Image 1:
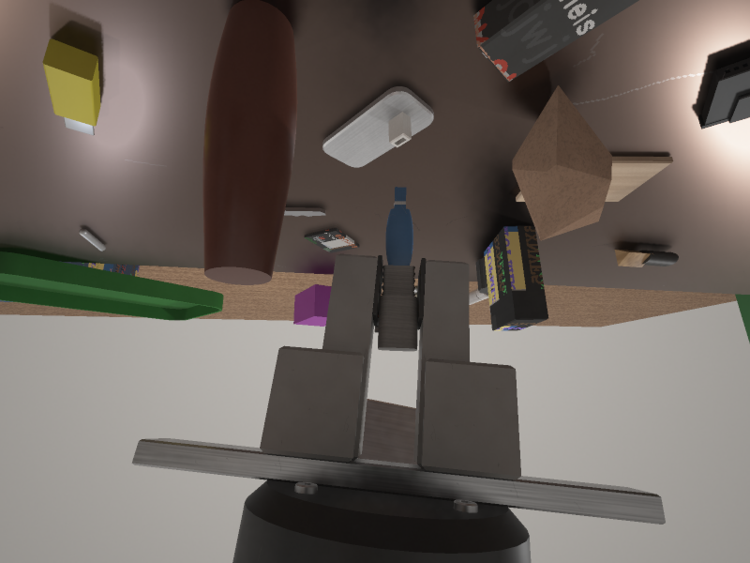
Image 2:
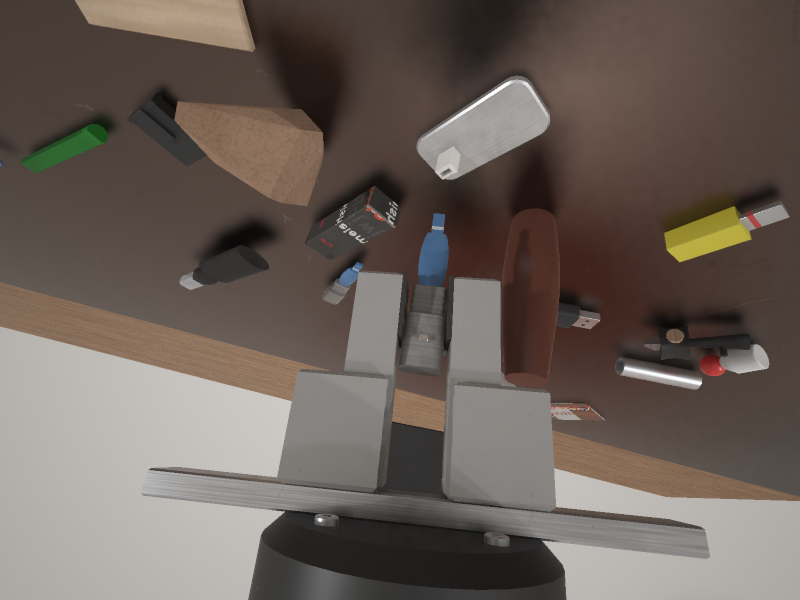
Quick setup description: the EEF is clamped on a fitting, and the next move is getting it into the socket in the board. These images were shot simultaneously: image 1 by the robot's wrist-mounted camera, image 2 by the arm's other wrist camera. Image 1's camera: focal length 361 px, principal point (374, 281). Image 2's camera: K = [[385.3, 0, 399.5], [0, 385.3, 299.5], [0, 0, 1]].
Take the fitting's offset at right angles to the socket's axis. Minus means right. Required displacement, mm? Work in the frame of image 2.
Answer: 0.7 mm
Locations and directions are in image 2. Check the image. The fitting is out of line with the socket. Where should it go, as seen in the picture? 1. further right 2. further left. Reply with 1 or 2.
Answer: 2
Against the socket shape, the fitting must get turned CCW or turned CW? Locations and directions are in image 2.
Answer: CCW
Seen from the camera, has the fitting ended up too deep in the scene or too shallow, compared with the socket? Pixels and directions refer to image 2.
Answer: Too deep
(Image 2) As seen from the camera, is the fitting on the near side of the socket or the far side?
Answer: far
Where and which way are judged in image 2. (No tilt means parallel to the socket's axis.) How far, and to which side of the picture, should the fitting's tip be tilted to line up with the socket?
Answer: 3° to the right
